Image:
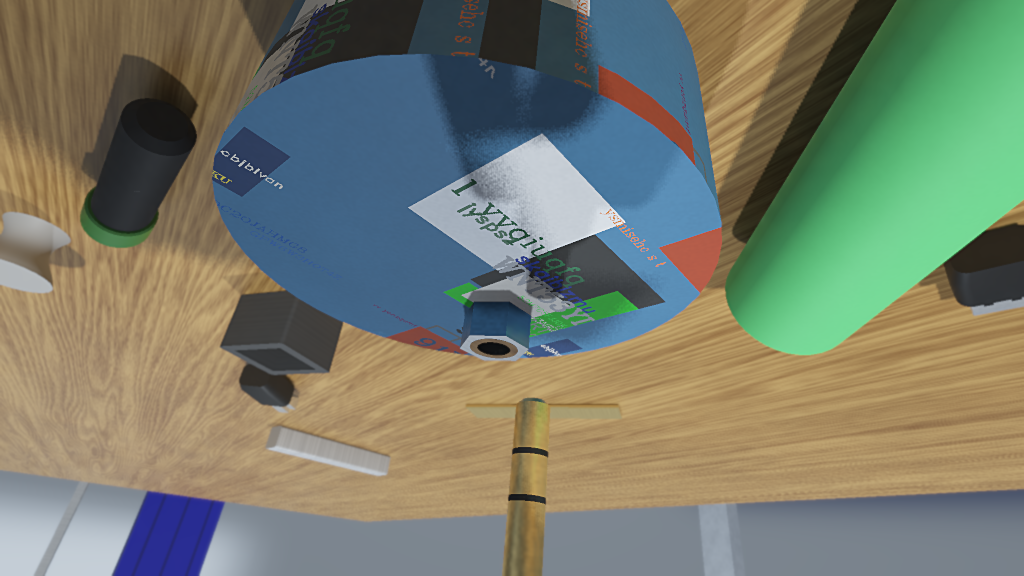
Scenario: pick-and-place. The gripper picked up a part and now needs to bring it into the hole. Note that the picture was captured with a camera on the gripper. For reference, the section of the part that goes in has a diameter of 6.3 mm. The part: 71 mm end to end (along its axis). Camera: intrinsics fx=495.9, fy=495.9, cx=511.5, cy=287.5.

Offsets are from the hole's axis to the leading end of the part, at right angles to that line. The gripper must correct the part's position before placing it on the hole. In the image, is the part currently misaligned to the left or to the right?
To the right
